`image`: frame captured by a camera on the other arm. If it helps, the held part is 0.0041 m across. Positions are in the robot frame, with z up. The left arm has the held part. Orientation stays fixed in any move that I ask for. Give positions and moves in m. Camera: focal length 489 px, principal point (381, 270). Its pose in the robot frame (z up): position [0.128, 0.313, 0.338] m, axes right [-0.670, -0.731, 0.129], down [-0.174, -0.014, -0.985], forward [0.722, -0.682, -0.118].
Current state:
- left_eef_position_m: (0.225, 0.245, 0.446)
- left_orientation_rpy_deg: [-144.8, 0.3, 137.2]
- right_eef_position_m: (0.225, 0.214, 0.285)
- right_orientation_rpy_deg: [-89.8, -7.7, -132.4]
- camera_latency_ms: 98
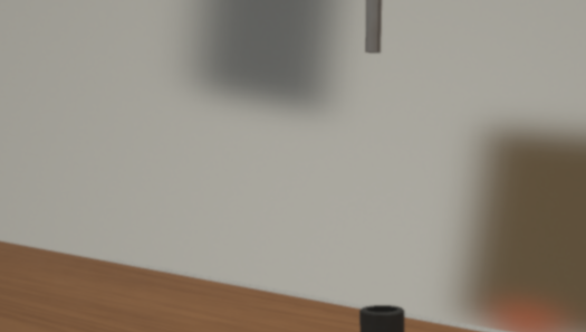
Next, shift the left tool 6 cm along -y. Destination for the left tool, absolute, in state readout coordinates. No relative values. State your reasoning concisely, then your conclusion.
Now at (0.225, 0.245, 0.446)
Move by (0.000, -0.060, 0.000)
x: 0.225 + 0.000 = 0.225
y: 0.245 - 0.060 = 0.185
z: 0.446 + 0.000 = 0.446
=> (0.225, 0.185, 0.446)
